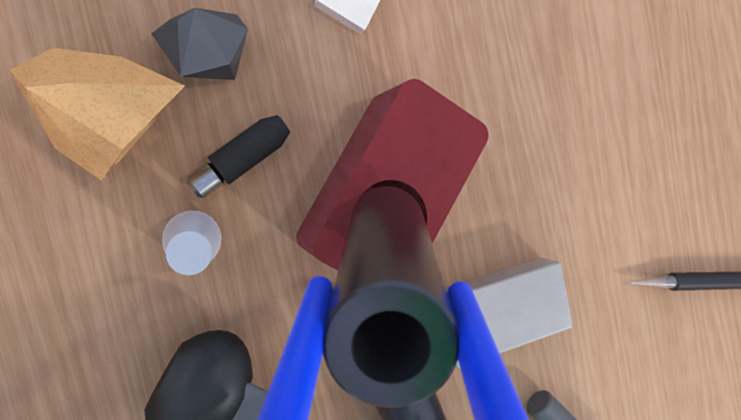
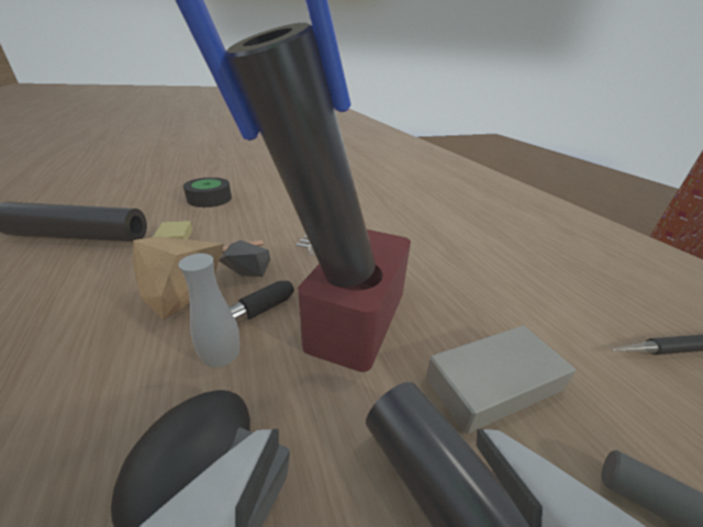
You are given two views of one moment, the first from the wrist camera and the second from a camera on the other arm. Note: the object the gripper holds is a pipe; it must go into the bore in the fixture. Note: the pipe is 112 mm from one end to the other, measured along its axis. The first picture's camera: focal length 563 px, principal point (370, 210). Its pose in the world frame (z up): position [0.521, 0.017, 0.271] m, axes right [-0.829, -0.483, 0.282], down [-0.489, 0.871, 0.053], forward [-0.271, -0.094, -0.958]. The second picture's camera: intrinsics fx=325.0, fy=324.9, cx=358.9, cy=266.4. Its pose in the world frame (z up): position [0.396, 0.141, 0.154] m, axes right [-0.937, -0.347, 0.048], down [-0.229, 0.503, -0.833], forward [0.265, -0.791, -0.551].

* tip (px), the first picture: (386, 222)
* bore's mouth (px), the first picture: (390, 218)
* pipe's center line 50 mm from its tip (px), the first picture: (388, 259)
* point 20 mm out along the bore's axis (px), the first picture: (407, 222)
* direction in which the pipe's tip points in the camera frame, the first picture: [0.02, -0.22, 0.98]
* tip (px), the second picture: (349, 267)
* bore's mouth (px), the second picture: (354, 273)
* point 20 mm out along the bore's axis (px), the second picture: (356, 243)
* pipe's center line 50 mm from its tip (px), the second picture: (323, 194)
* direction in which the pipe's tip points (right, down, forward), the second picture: [0.22, 0.67, 0.70]
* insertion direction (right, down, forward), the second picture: [-0.05, 0.83, 0.55]
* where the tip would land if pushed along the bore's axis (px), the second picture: (349, 274)
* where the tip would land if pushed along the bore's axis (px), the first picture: (383, 221)

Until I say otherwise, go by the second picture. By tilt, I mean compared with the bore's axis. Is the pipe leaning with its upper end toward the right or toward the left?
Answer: Its upper end is leaning toward the left.

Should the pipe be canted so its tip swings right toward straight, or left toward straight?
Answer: Left

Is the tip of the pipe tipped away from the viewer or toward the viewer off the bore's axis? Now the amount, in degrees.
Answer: away, 13°

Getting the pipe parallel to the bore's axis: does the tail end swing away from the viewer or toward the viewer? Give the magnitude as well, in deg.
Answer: away, 13°

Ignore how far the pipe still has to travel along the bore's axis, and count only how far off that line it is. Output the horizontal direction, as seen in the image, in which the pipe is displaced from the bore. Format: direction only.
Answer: left

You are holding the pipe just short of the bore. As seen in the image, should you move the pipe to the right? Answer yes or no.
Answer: Yes

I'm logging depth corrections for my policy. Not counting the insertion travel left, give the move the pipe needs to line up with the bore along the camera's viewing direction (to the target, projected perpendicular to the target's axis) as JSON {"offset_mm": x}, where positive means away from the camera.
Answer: {"offset_mm": 1.6}
